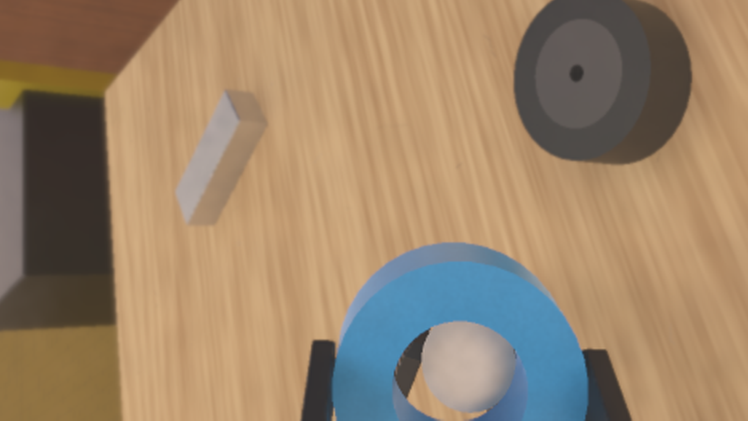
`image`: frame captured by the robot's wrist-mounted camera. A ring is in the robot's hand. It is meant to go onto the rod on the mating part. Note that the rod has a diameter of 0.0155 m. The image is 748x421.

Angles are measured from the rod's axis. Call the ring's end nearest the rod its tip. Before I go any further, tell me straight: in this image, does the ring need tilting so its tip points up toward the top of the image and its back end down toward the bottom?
No

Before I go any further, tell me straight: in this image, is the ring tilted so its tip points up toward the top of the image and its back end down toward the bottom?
Yes

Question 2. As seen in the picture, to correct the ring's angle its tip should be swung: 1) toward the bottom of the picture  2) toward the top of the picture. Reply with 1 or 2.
1

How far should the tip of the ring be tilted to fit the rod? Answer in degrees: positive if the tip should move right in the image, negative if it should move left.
+4°

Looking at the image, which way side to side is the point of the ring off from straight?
Left

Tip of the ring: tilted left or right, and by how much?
Left by 4°

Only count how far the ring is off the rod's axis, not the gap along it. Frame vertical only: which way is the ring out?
Toward the top

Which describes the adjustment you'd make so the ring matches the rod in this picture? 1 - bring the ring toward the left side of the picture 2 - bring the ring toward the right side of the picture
2

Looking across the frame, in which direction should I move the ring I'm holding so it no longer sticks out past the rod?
To the right.

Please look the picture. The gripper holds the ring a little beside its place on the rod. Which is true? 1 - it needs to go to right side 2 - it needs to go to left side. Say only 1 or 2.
1
